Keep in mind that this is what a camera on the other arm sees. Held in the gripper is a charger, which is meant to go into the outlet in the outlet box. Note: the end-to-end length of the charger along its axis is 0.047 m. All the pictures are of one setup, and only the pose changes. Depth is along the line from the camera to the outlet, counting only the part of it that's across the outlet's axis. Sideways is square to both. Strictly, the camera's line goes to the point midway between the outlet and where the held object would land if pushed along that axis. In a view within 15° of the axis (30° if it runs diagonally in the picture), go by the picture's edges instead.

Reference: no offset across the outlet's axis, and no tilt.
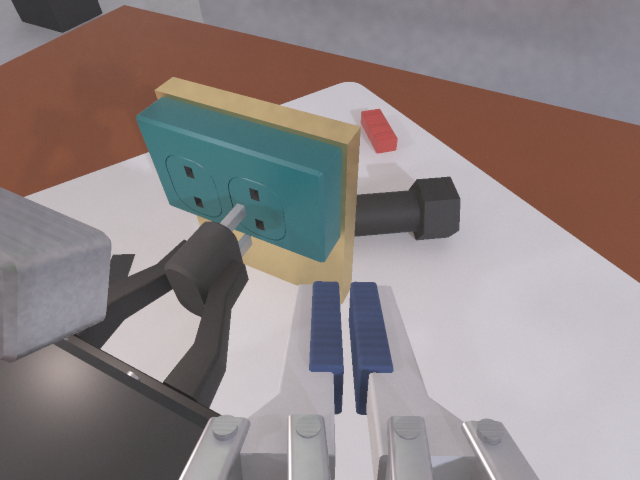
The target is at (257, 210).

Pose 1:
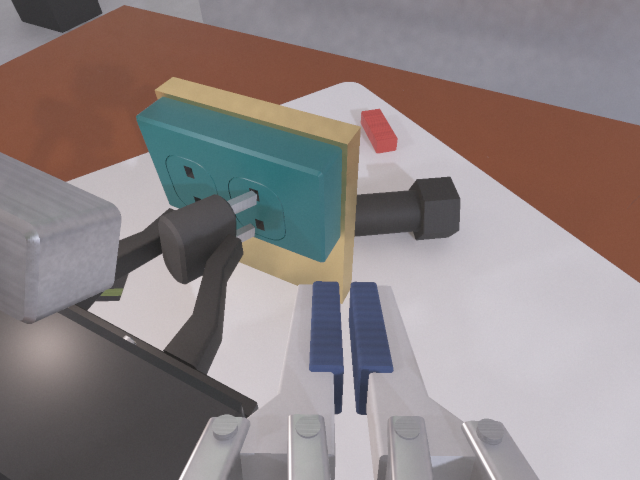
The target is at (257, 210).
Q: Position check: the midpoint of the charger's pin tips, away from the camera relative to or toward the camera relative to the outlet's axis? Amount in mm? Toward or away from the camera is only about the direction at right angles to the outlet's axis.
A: Toward, 0.3 mm
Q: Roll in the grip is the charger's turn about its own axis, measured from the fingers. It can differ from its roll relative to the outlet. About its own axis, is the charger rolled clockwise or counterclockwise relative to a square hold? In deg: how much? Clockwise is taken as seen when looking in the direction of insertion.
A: Clockwise, 2°
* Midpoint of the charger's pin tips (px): (254, 213)
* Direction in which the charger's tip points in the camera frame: [0.71, -0.41, 0.57]
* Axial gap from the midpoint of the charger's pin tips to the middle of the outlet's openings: 3.1 mm

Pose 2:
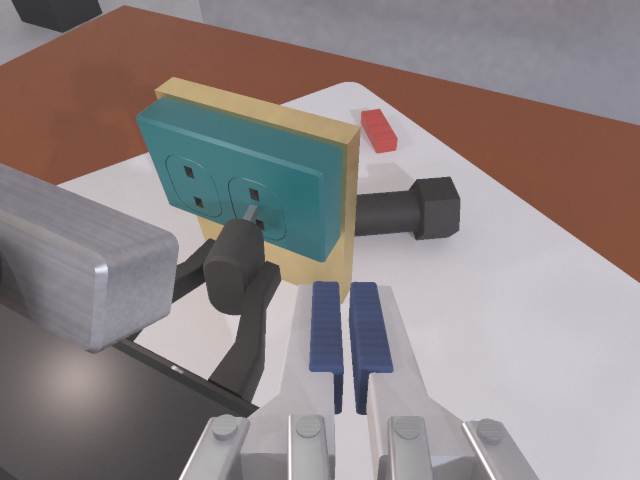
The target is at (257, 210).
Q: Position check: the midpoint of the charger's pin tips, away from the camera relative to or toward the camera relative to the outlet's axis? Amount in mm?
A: Away, 8.7 mm
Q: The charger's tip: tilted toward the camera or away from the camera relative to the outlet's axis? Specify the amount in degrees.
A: Away, 18°
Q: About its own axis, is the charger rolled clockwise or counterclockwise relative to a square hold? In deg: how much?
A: Counterclockwise, 2°
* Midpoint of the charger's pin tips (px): (255, 226)
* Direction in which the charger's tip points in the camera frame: [0.17, -0.62, 0.76]
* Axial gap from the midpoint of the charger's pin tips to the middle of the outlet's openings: 2.9 mm

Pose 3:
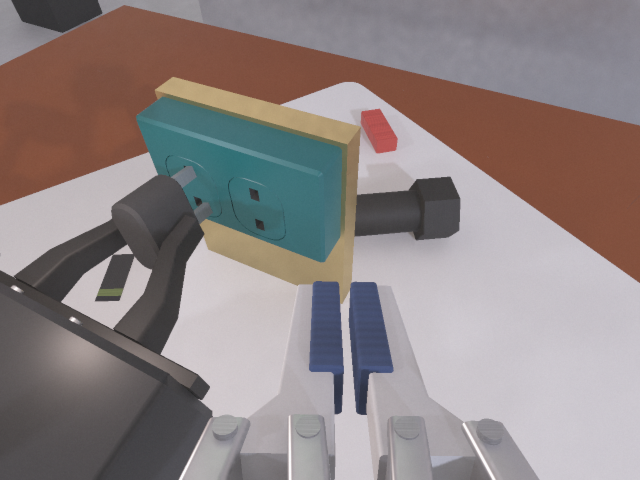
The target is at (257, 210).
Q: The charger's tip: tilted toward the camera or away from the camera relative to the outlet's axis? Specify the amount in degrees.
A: Away, 8°
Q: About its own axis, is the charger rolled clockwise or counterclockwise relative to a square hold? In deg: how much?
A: Counterclockwise, 17°
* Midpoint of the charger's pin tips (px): (200, 189)
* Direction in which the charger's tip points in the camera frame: [0.43, -0.58, 0.69]
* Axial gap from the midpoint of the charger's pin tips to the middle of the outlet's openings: 2.2 mm

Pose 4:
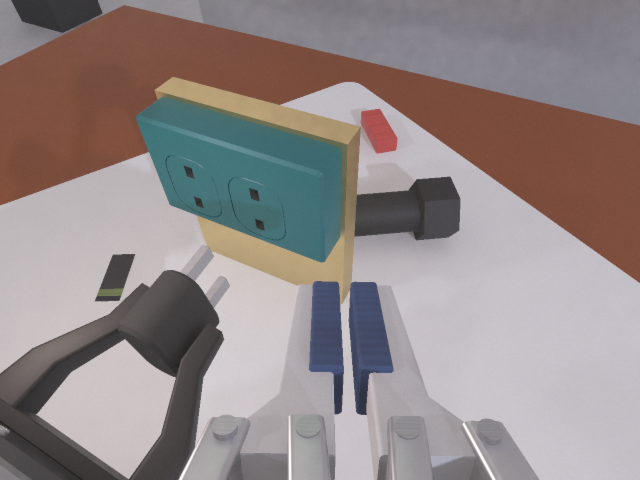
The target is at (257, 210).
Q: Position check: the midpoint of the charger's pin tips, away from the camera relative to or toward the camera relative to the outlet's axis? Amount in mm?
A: Toward, 5.8 mm
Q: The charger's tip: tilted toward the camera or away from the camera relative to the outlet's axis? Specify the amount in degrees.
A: Toward, 2°
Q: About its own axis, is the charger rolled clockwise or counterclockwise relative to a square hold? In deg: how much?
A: Counterclockwise, 21°
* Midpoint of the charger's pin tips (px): (217, 265)
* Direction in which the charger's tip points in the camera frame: [0.44, -0.71, 0.55]
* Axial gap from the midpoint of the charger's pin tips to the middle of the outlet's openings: 41.1 mm

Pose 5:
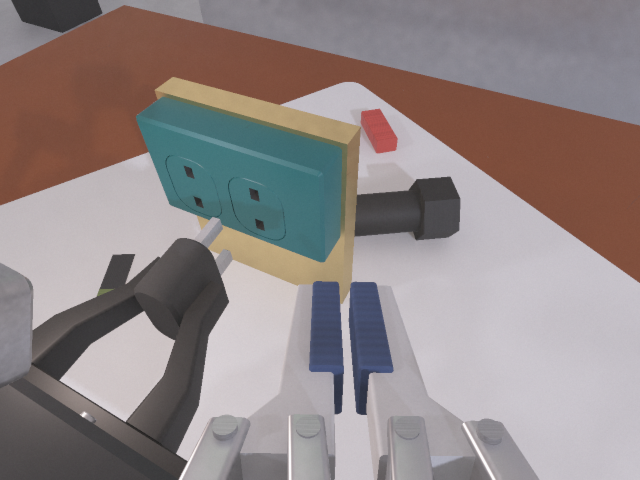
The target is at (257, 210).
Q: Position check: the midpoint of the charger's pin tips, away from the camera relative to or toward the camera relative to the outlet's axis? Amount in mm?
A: Toward, 4.8 mm
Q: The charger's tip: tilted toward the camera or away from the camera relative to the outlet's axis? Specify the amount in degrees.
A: Away, 2°
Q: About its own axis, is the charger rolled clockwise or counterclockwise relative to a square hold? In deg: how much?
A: Counterclockwise, 2°
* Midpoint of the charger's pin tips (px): (223, 238)
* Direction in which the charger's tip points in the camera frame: [0.40, -0.69, 0.60]
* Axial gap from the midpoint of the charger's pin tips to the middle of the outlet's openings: 27.6 mm

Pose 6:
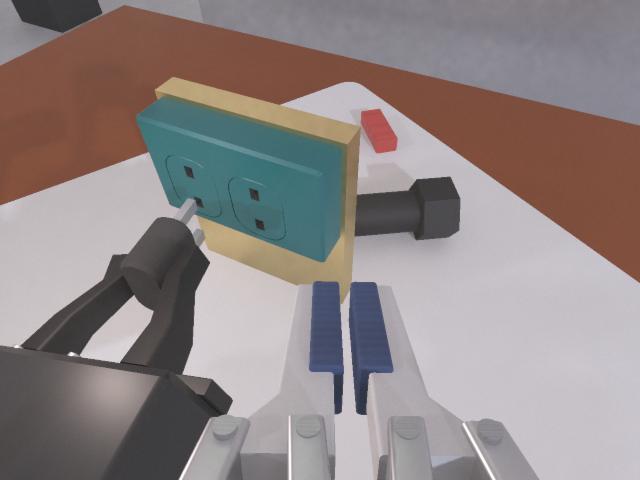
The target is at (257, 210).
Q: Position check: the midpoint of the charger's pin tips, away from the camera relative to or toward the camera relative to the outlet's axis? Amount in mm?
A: Away, 14.6 mm
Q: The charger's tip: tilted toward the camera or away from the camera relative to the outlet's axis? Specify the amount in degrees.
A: Away, 6°
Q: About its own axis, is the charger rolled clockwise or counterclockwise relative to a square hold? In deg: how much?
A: Clockwise, 23°
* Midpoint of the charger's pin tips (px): (197, 218)
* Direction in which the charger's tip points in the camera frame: [0.30, -0.72, 0.63]
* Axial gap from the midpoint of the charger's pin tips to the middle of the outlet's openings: 18.1 mm

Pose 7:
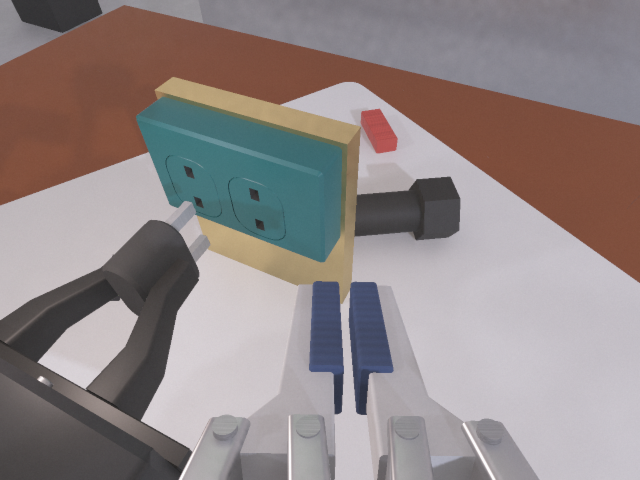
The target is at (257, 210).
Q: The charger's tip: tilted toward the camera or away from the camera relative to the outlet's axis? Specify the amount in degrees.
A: 0°
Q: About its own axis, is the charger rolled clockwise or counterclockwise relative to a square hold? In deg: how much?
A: 0°
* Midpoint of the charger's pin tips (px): (199, 223)
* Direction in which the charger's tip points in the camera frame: [0.43, -0.68, 0.59]
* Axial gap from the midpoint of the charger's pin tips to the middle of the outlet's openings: 26.3 mm
